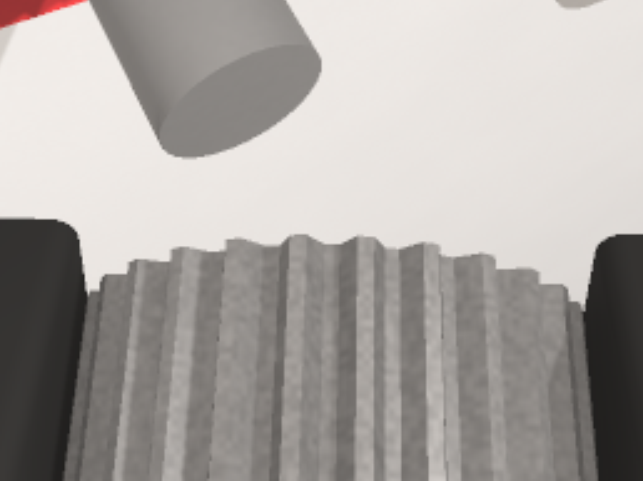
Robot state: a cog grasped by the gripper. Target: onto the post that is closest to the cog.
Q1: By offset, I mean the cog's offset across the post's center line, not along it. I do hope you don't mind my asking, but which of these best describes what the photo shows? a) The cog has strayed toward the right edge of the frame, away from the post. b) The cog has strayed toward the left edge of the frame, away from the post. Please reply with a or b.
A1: b

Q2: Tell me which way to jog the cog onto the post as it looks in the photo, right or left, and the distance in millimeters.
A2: Right, 1 millimeter

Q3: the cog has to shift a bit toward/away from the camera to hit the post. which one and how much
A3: toward, 1 mm

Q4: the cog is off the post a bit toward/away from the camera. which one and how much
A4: away, 1 mm

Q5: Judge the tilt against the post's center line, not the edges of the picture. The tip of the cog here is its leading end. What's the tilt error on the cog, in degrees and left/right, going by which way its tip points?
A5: 30° right
